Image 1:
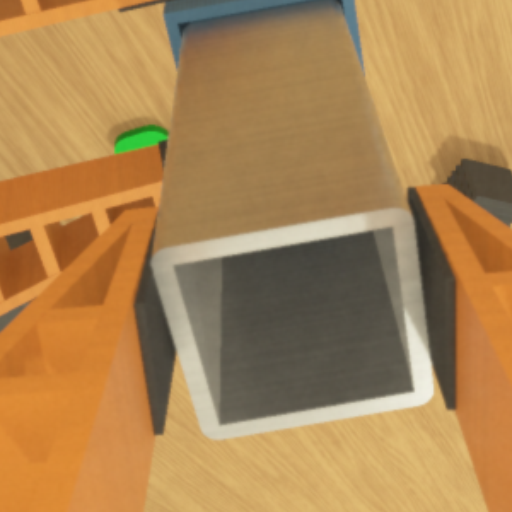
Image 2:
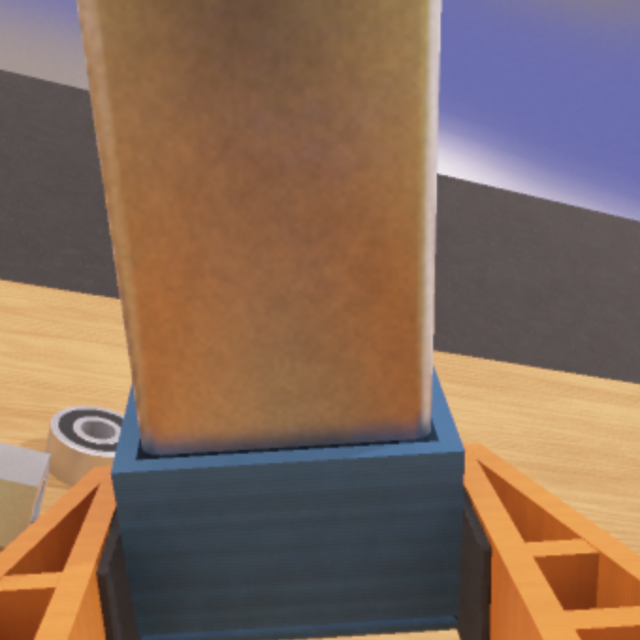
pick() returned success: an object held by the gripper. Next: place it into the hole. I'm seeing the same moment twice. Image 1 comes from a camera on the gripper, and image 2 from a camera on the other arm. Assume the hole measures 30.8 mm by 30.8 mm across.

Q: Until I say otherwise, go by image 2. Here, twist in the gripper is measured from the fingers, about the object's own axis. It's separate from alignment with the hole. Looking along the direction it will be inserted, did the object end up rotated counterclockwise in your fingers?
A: Yes
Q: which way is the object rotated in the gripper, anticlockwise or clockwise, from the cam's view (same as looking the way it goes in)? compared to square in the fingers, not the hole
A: anticlockwise
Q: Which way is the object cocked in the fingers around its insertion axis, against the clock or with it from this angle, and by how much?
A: Against the clock, 6°
